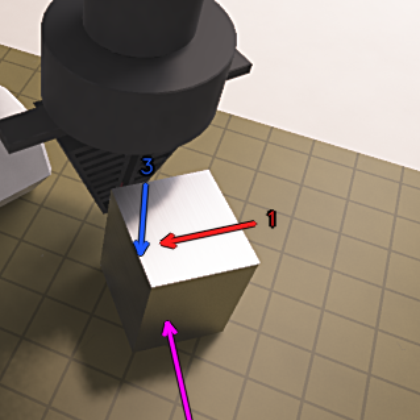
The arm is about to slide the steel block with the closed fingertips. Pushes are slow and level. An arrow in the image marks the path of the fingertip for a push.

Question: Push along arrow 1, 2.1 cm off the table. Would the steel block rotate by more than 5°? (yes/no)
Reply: yes
